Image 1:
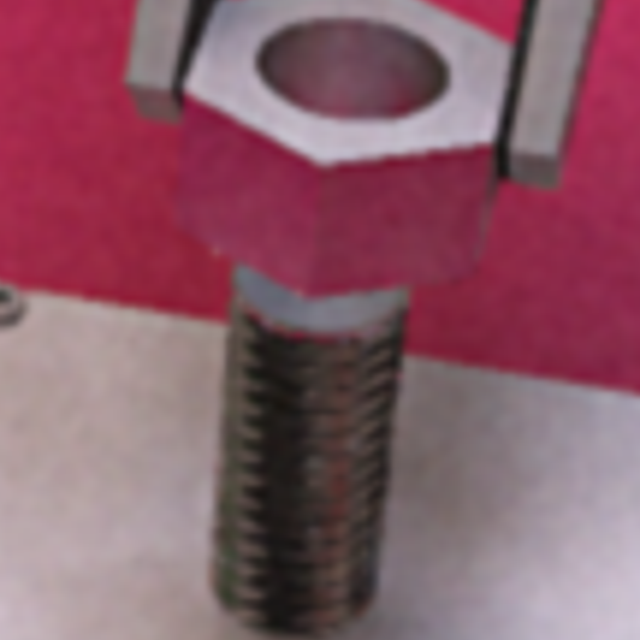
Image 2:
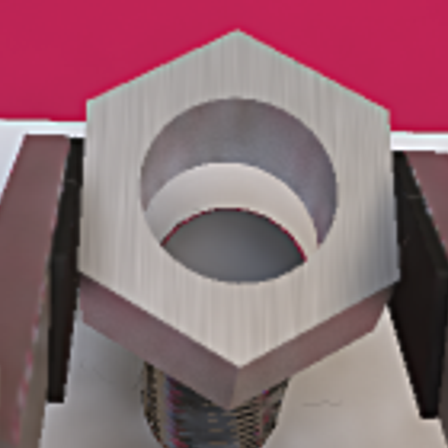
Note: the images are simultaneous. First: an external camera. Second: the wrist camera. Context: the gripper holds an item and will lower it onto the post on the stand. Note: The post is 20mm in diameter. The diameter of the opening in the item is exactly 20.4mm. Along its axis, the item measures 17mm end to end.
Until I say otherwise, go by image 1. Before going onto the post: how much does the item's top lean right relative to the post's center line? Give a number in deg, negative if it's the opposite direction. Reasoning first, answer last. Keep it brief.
Leading end at (338, 206)
10 mm back along its center line: (346, 126)
If it were straight, that would be at (345, 129)
The difference has a component of 0.9 px right
At about 9.56 px/mm, that's 0.9 / 9.56 = 0.1 mm
Its top leans asin(0.1 / 10) = 1° that way, so its leading end points left
=> 1
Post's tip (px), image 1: (321, 276)
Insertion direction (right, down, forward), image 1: [-0.06, 0.72, 0.69]
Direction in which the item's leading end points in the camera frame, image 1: [-0.08, 0.75, 0.65]
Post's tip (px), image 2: (232, 280)
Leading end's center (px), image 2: (227, 246)
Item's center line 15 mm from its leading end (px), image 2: (237, 195)
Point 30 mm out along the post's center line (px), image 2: (252, 165)
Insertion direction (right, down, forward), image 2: [-0.03, 0.57, 0.82]
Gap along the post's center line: 9.7 mm
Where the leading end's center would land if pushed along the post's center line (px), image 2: (222, 279)
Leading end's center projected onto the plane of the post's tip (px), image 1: (331, 278)
